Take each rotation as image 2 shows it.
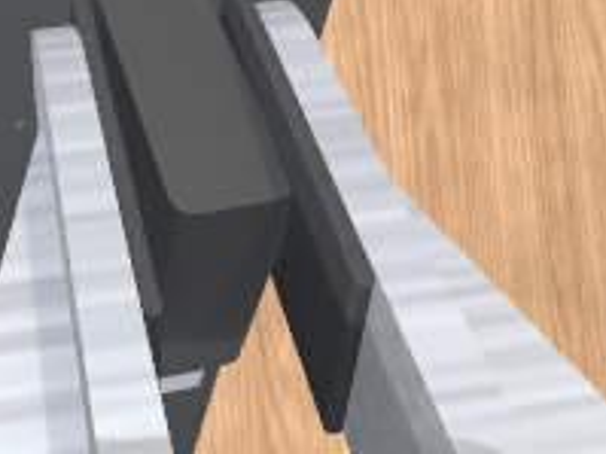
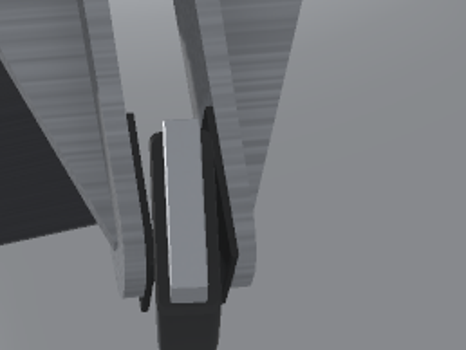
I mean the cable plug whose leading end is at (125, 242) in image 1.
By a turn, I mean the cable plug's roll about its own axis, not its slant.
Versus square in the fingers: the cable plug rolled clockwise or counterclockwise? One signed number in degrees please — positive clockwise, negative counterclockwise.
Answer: 5
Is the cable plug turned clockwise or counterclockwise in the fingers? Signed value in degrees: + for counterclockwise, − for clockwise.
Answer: -5
